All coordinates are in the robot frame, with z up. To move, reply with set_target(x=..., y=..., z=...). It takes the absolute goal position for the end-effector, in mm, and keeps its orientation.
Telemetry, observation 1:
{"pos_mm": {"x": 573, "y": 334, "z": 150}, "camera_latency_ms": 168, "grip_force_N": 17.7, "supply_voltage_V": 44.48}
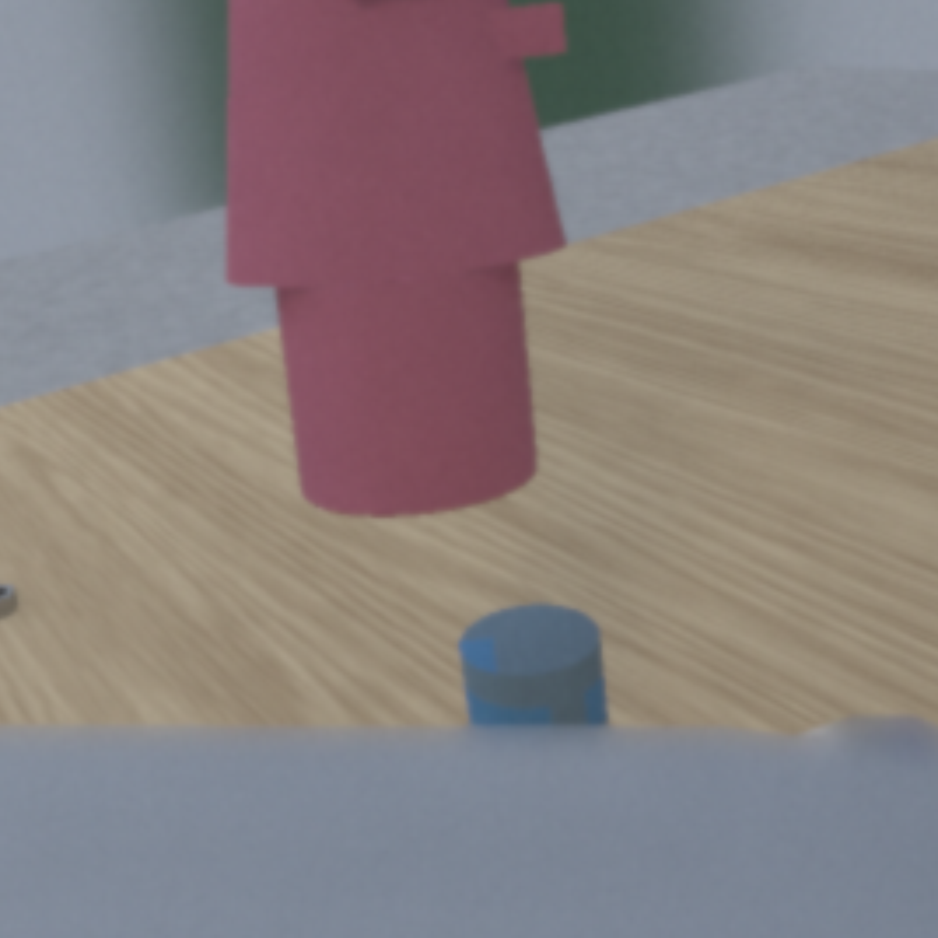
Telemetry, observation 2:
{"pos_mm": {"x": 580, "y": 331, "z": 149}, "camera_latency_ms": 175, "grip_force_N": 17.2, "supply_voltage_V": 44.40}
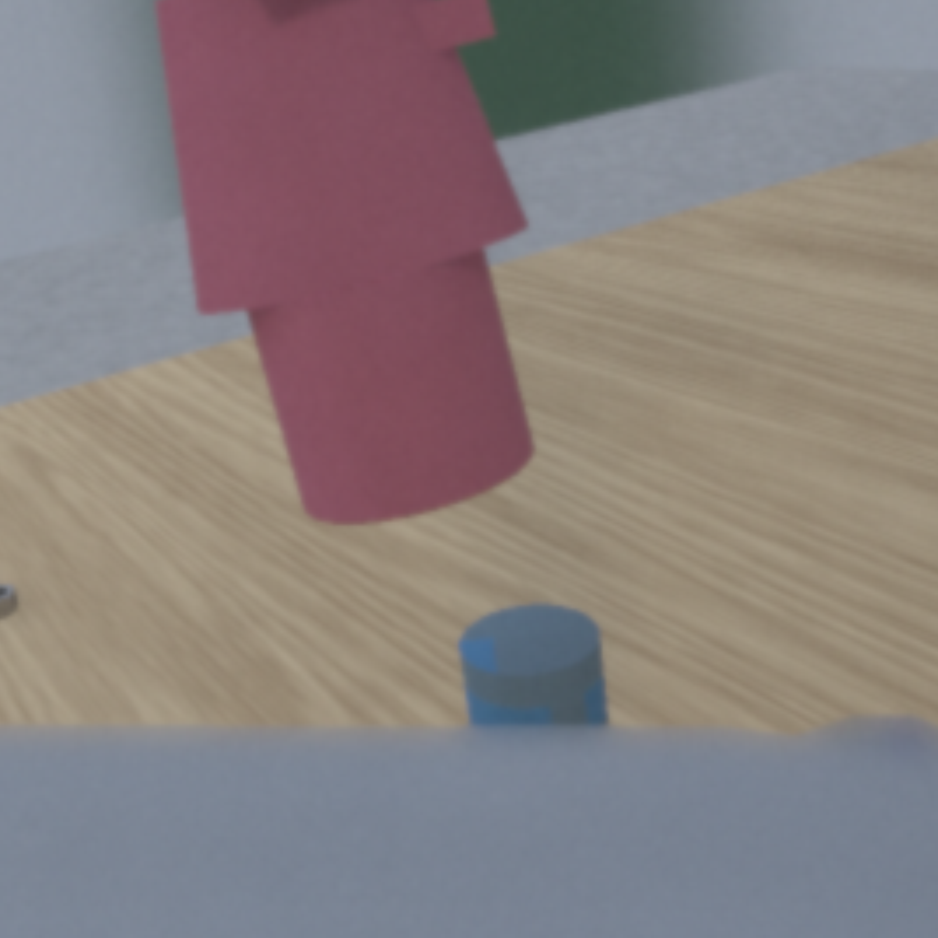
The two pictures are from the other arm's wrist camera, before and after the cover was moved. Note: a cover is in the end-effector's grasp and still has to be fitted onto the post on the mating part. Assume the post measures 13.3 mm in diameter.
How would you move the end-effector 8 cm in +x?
set_target(x=660, y=331, z=149)
